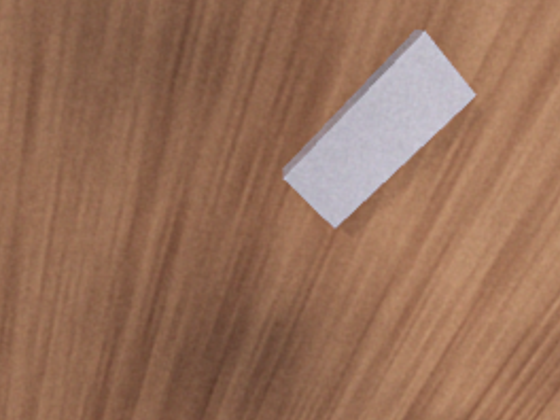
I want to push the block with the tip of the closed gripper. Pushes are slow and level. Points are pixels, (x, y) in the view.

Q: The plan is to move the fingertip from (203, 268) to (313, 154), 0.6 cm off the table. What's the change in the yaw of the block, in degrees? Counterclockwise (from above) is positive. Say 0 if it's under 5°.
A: -13
